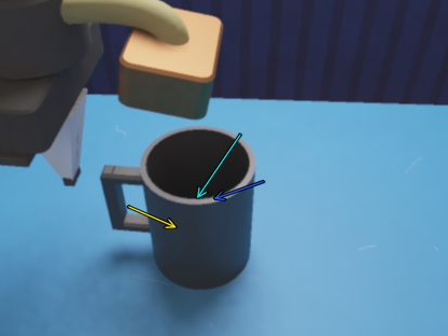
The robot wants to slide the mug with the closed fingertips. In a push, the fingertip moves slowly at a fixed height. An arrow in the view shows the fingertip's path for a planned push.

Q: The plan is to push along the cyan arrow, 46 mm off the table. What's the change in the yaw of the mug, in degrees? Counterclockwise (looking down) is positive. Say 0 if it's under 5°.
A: 0
